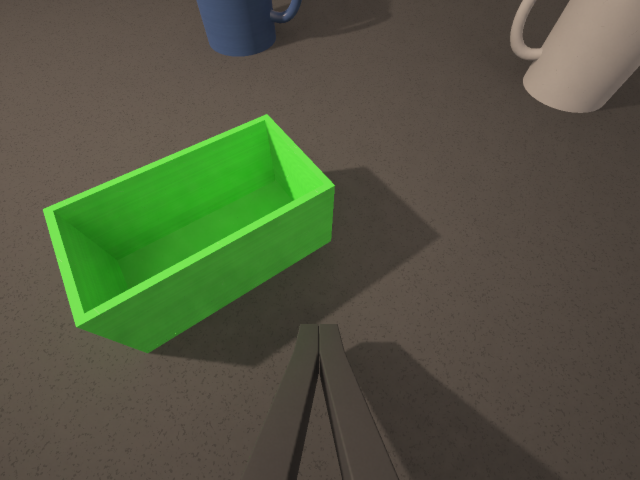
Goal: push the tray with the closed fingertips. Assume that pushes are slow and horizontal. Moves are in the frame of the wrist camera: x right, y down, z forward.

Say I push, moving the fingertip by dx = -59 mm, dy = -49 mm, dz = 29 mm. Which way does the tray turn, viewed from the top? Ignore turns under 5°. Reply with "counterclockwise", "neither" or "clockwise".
neither

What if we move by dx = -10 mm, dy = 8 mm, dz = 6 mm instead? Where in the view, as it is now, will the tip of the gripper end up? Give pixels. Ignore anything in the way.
[300, 346]

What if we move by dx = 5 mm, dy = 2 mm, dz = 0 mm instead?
[328, 338]

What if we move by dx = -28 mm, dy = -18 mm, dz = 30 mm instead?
[273, 290]

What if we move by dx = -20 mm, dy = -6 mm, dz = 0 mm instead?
[280, 323]

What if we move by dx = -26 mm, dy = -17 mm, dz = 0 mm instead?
[268, 302]
